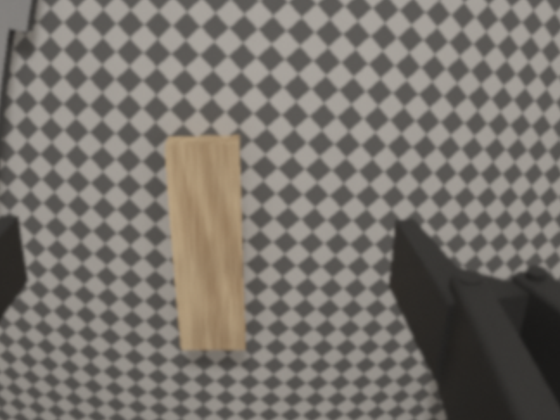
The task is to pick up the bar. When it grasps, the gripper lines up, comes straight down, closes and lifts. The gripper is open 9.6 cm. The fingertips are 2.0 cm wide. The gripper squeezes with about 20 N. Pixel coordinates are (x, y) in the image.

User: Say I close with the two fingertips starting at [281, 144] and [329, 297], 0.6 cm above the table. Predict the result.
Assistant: The fingers miss it, and close on air.
